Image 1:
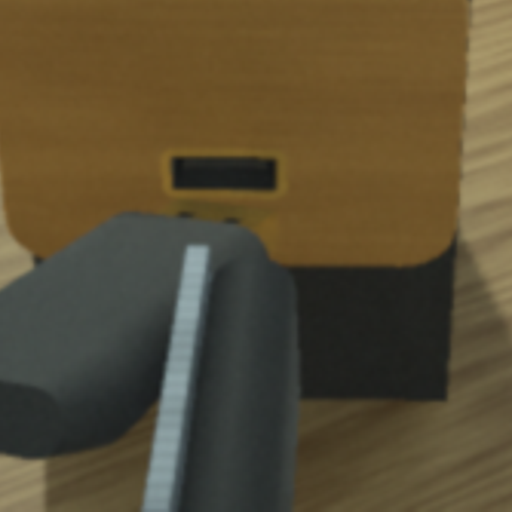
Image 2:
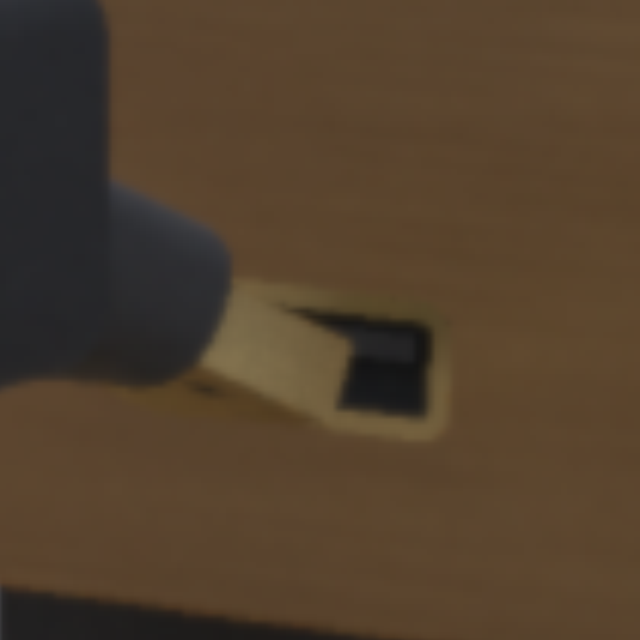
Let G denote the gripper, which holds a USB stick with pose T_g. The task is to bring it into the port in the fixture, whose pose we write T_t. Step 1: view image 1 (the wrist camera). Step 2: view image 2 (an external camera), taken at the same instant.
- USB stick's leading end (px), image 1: [226, 223]
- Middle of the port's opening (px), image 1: [224, 173]
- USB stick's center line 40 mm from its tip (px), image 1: [54, 361]
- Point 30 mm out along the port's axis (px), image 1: [194, 381]
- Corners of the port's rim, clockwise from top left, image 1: [170, 155], [277, 157], [278, 191], [171, 189]
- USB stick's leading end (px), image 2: [256, 378]
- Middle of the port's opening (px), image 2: [322, 359]
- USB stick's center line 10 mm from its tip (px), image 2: [122, 315]
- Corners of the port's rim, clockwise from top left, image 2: [215, 297], [433, 323], [429, 421], [212, 394]
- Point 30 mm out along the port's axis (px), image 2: [10, 453]
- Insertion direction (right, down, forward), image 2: [0.41, -0.07, 0.91]
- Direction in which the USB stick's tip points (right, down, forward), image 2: [0.58, 0.37, 0.72]
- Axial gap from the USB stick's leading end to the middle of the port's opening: 9 mm
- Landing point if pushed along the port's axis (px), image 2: [341, 352]
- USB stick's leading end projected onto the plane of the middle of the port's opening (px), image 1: [234, 170]

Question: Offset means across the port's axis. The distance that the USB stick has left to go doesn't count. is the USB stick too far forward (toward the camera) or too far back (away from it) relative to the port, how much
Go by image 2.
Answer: too far forward, 1 mm

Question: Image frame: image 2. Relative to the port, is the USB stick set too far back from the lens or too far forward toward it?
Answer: Too far forward toward the lens, 1 mm.

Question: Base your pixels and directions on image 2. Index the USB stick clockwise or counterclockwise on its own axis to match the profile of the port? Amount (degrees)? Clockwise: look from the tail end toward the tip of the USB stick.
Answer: Clockwise, 1.7°

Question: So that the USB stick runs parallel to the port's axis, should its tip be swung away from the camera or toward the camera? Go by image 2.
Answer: Away

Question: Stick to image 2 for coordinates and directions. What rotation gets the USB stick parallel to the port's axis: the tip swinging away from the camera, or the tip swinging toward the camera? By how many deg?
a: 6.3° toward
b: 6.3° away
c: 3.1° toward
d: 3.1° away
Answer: b

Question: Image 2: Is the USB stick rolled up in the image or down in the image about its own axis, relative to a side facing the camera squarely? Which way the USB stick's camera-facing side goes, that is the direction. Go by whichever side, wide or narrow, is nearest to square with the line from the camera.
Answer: Up
